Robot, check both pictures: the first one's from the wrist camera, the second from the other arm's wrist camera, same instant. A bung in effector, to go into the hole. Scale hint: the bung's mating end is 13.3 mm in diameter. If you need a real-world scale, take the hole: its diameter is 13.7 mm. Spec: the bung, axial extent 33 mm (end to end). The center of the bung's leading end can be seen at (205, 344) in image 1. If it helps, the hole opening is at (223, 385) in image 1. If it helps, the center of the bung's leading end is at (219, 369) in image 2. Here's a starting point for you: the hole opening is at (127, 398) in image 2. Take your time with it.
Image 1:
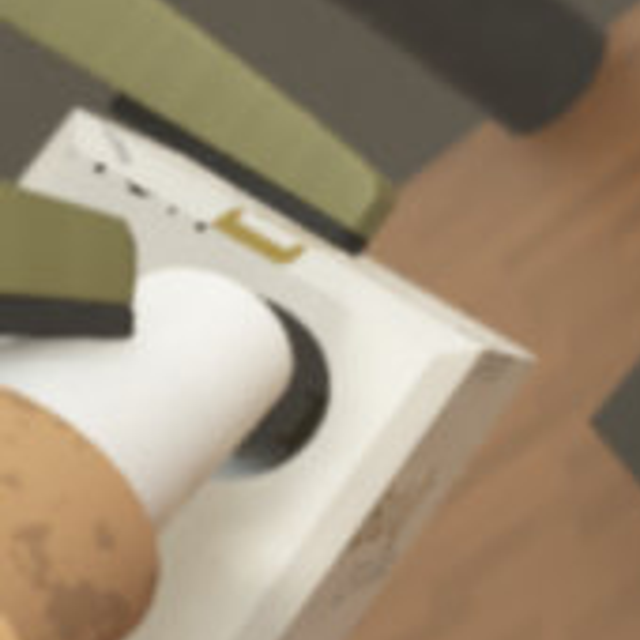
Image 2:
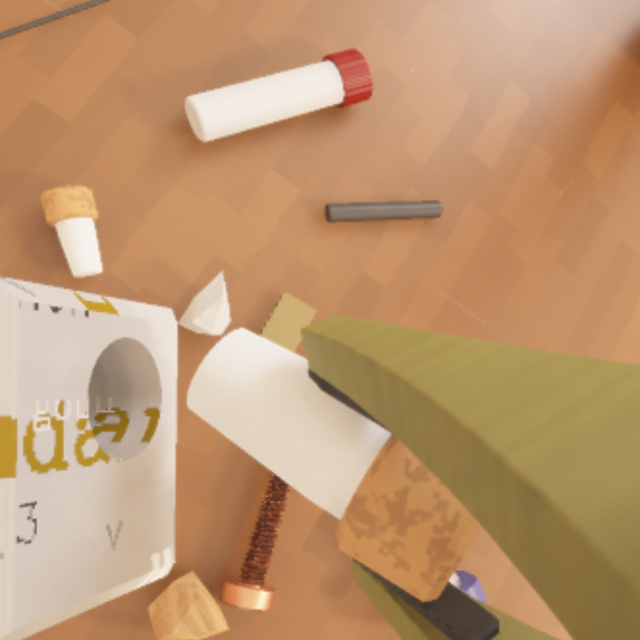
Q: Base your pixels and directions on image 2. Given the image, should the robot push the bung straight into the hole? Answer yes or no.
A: No. Tilt the bung's back end 30.6° toward the top of the picture and 3.5° to the near side, pivoting on its tip. Shift the bung 3 mm toward the bottom of the picture. Then guide it straight in.
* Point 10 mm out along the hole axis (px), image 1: (171, 384)
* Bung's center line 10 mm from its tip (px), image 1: (110, 416)
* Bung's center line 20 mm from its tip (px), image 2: (372, 464)
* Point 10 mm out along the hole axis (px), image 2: (211, 399)
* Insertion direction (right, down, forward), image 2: [-0.99, 0.00, 0.13]
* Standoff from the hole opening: 11 mm
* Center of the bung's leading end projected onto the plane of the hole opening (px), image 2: (130, 369)
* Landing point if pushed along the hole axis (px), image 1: (256, 350)
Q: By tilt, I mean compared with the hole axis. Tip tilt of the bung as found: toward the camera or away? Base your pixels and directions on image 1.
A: As found, the tip is tilted 12.7° toward the camera.
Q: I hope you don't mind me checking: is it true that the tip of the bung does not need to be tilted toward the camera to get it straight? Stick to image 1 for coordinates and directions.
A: Yes
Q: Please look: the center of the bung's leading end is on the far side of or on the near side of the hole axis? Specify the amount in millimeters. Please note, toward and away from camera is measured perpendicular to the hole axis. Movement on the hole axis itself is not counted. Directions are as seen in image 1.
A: 2 mm to the near side
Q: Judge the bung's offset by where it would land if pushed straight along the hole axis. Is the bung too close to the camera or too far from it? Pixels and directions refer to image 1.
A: Too close
